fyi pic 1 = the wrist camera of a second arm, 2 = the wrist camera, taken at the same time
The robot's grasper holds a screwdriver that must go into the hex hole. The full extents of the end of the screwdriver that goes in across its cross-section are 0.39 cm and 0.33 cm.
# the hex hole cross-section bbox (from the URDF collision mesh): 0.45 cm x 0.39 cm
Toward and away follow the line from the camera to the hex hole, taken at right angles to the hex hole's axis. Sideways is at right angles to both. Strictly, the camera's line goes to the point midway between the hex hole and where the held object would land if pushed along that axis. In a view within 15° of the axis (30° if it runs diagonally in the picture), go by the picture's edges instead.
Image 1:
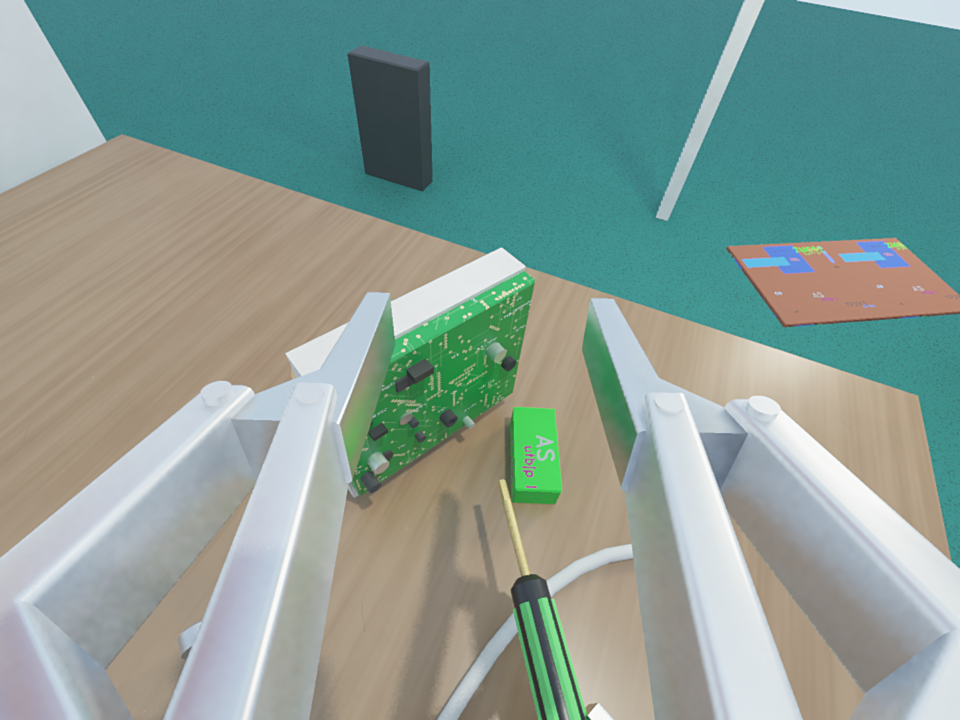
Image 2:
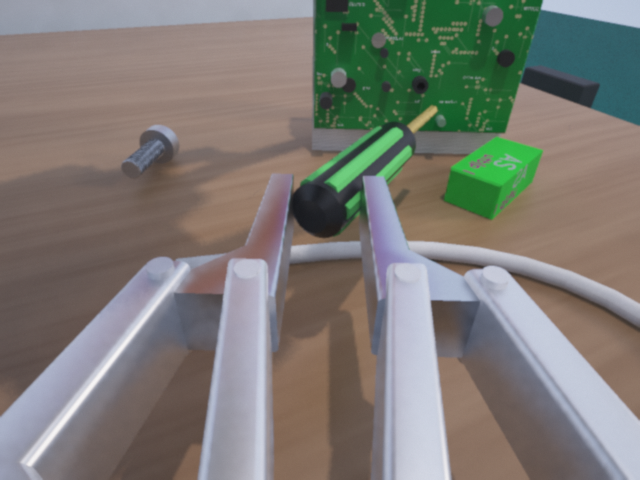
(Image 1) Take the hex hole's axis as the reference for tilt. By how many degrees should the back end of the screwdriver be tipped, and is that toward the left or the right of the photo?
25°, toward the right.
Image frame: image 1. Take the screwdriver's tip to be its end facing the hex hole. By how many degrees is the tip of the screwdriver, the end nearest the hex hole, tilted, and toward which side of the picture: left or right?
25° to the right
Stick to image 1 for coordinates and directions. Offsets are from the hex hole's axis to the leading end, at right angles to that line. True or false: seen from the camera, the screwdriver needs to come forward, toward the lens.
False
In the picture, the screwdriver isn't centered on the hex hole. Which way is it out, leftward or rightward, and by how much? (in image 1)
Leftward, 1.0 mm
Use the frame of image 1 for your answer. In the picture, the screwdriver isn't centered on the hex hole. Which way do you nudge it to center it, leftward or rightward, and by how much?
Rightward, 1.0 mm
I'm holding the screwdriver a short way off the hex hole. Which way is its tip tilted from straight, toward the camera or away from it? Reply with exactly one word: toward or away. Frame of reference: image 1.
away
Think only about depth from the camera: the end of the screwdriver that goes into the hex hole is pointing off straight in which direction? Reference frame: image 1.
Away from the camera
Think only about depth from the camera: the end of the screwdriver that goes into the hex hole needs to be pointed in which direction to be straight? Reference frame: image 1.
Toward the camera
